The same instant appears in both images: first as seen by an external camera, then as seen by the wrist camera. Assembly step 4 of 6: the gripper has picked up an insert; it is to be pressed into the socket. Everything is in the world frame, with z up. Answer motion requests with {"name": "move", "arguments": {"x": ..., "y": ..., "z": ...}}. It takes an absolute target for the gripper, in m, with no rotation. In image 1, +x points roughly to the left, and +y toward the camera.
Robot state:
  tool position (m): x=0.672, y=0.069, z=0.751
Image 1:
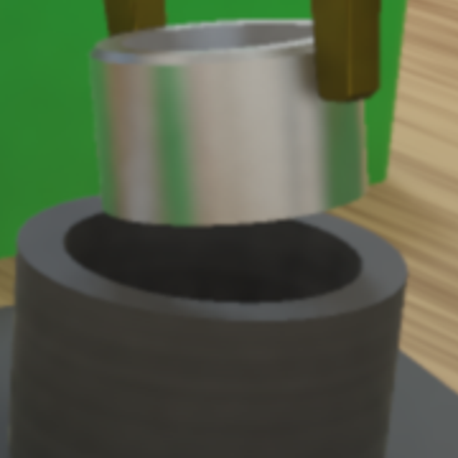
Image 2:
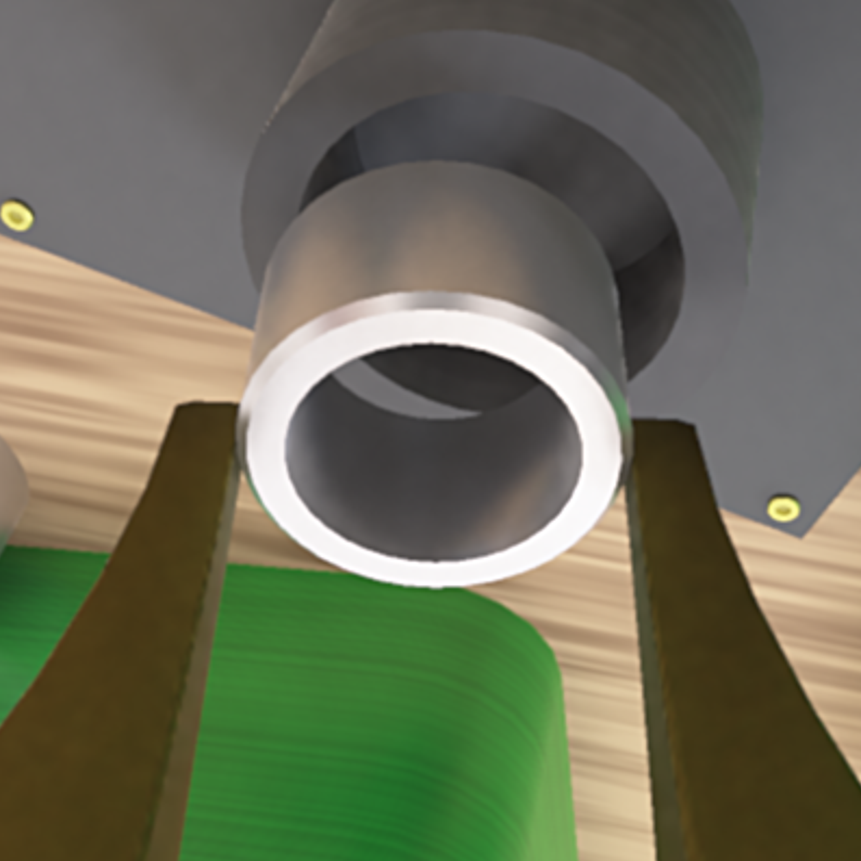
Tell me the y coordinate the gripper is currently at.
0.069

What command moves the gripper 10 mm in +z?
{"name": "move", "arguments": {"x": 0.672, "y": 0.069, "z": 0.761}}

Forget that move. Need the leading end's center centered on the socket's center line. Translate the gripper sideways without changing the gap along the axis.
{"name": "move", "arguments": {"x": 0.674, "y": 0.067, "z": 0.751}}
